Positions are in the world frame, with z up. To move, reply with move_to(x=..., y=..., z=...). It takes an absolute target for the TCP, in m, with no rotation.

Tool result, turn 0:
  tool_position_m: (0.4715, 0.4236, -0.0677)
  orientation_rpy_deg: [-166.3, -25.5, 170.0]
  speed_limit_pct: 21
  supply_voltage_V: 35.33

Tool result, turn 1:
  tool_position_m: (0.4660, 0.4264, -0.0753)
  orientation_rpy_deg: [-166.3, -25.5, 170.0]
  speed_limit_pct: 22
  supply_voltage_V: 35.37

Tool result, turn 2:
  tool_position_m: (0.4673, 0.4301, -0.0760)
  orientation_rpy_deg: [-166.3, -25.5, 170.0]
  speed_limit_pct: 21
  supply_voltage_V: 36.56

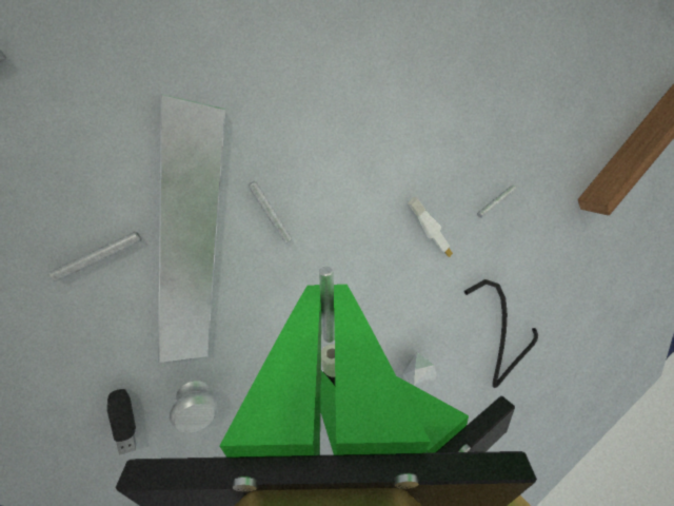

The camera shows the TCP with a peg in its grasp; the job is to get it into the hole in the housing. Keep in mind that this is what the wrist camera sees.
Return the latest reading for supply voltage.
36.56 V
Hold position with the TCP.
move_to(x=0.4673, y=0.4301, z=-0.0760)
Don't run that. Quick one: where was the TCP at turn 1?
(0.4660, 0.4264, -0.0753)
